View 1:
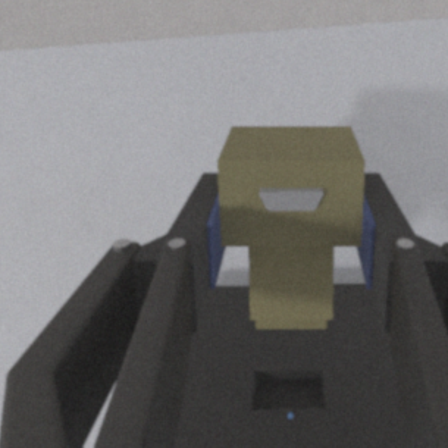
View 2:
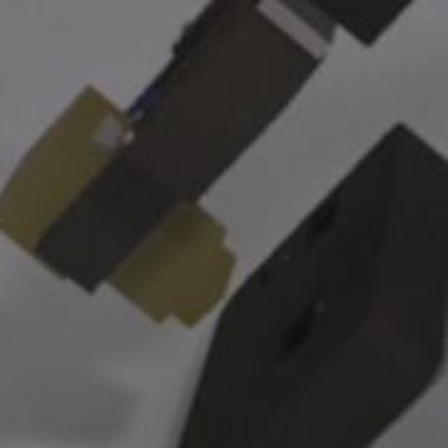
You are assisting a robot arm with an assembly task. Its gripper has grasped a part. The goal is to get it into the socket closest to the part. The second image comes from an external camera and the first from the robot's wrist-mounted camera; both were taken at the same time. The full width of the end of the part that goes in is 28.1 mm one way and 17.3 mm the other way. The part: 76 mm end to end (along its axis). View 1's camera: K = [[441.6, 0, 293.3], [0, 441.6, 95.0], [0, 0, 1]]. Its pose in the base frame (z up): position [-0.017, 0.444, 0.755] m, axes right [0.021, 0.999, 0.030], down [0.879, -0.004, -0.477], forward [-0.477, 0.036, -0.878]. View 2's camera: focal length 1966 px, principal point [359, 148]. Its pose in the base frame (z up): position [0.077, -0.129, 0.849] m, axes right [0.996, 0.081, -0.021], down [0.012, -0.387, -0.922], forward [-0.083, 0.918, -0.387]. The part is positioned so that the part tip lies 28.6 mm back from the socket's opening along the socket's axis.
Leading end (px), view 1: [291, 313]
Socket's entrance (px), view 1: [289, 386]
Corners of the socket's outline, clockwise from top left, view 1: [255, 369], [322, 367], [327, 406], [252, 408]
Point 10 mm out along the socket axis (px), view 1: [289, 366]
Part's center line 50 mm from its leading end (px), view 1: [291, 204]
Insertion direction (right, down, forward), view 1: [0.00, 0.97, 0.23]
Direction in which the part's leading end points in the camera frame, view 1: [0.00, 0.97, 0.25]
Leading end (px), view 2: [215, 293]
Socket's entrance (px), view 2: [294, 332]
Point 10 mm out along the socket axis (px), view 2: [272, 314]
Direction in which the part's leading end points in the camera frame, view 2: [0.75, 0.63, 0.21]
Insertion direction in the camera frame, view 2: [0.76, 0.62, 0.20]
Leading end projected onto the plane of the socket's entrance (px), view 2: [280, 345]
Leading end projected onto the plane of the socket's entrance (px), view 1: [291, 371]

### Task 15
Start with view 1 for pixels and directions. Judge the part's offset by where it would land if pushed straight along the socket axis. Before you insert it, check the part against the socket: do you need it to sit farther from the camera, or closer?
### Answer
Closer

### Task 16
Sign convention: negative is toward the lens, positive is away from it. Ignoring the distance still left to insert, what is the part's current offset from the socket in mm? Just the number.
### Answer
7.6

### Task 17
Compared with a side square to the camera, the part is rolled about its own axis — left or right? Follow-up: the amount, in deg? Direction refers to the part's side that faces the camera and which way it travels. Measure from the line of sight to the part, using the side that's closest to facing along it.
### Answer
0 deg

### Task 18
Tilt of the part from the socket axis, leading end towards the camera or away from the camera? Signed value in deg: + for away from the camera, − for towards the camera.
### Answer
1

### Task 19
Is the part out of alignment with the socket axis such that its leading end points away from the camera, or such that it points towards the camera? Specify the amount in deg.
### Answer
Away, 1 deg
